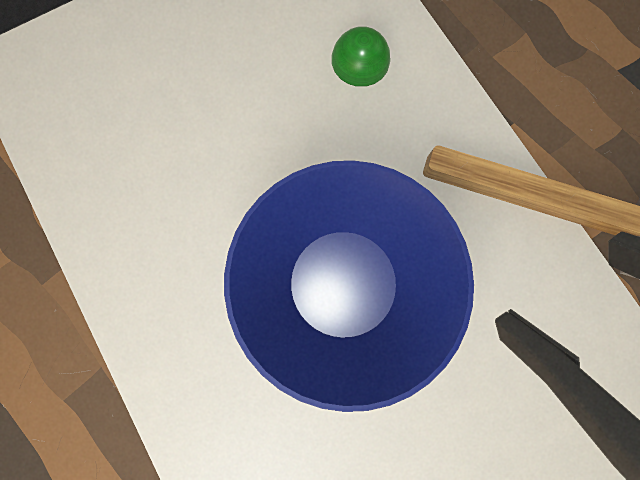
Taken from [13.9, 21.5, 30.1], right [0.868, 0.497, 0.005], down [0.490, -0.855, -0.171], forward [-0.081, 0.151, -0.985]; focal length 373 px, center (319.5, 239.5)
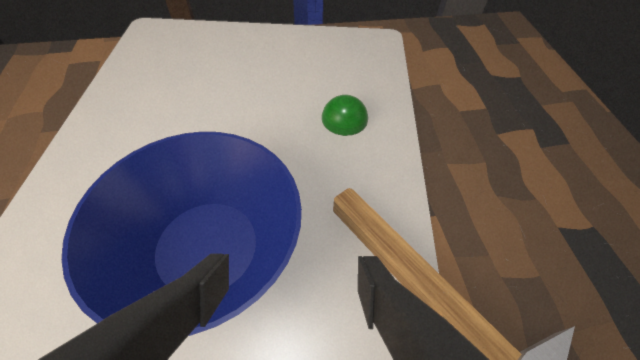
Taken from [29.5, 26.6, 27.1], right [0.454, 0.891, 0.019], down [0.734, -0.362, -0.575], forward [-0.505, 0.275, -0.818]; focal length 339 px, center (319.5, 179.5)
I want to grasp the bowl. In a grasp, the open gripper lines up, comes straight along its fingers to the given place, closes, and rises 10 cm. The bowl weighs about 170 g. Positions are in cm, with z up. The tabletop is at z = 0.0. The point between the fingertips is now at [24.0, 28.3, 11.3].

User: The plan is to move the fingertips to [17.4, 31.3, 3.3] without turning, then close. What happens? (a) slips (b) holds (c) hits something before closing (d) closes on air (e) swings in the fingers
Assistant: e

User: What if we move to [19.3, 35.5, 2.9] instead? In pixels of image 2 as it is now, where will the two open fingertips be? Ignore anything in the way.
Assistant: [317, 219] and [393, 220]

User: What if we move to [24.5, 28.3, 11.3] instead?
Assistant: [233, 281] and [363, 283]

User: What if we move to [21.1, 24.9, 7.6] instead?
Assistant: [168, 276] and [273, 278]

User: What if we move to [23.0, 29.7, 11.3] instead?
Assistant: [249, 243] and [370, 245]
